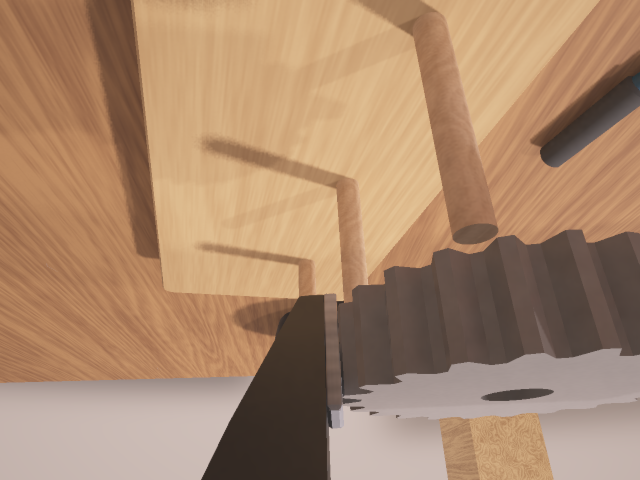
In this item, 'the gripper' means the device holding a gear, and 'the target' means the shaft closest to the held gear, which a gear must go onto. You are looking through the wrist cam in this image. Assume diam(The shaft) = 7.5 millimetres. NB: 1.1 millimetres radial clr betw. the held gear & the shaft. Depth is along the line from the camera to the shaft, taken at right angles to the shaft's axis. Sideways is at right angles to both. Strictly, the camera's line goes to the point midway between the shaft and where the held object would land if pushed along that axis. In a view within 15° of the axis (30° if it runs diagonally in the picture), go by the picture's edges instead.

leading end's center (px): (497, 308)
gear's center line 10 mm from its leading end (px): (512, 374)
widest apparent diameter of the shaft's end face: 47 px
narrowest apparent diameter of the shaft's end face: 20 px
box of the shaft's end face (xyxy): [452, 223, 498, 244]
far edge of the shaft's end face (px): (477, 243)
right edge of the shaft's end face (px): (498, 229)
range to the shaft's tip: 8.3 cm
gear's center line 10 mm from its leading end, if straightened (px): (512, 374)
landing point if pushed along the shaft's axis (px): (480, 232)
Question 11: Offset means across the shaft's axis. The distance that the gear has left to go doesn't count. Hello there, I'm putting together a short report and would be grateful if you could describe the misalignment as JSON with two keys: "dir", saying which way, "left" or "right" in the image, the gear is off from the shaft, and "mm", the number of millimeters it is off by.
{"dir": "right", "mm": 0.9}
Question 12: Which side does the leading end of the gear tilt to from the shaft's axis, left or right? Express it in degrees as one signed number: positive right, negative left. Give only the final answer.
0
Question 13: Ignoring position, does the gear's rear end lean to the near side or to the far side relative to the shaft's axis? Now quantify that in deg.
0 deg
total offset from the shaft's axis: 0.9 mm
